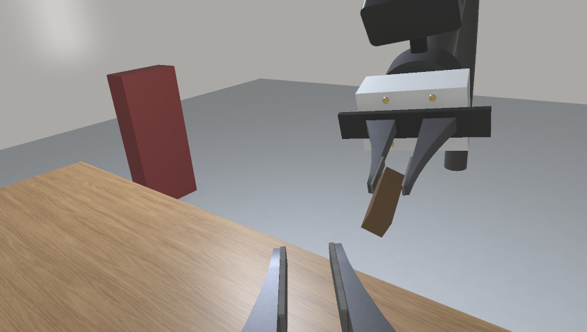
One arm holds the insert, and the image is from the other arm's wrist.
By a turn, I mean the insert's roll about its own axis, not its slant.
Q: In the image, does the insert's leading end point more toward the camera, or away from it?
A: Toward
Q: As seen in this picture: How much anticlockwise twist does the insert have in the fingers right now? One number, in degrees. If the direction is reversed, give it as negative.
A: -31
